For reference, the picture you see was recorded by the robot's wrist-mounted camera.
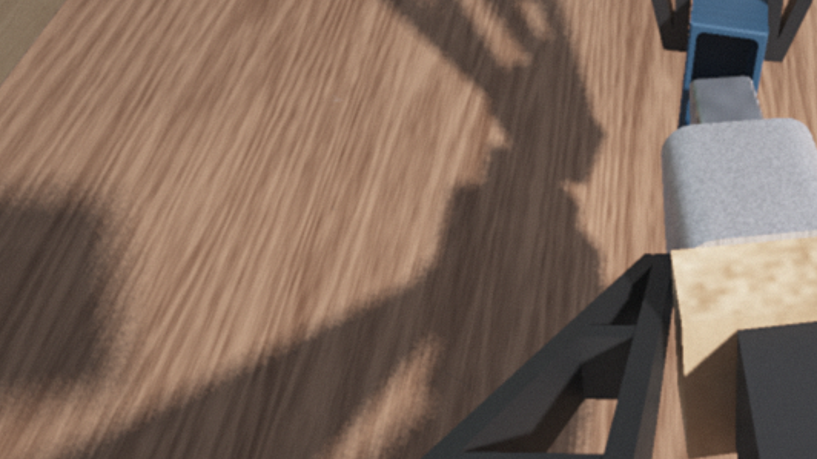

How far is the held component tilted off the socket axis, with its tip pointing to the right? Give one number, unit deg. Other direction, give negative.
-10
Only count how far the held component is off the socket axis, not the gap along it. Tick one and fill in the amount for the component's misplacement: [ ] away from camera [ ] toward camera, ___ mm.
Away from camera, 3 mm
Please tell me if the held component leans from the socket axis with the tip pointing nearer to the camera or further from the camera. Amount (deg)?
1 degree nearer
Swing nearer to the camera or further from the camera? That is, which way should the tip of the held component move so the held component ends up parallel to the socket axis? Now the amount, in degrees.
1 degree further
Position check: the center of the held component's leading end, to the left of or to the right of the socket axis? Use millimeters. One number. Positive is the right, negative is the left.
0
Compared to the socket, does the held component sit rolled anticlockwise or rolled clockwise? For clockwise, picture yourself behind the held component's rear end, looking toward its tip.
Anticlockwise
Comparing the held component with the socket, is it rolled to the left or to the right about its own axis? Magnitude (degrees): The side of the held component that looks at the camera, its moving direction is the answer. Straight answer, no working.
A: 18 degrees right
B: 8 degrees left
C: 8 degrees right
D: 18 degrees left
B
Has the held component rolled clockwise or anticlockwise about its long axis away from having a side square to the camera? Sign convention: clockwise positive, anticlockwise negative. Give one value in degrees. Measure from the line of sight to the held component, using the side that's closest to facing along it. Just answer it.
12
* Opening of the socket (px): [719, 93]
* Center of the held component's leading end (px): [719, 131]
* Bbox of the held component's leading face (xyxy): [689, 75, 749, 183]
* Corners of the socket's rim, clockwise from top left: [696, 31], [759, 39], [740, 150], [682, 143]
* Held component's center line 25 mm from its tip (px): [742, 218]
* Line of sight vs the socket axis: 30 degrees
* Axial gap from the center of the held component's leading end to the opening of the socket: 8 mm
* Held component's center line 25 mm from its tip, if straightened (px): [715, 216]
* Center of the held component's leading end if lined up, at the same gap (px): [718, 117]
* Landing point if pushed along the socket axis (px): [720, 108]
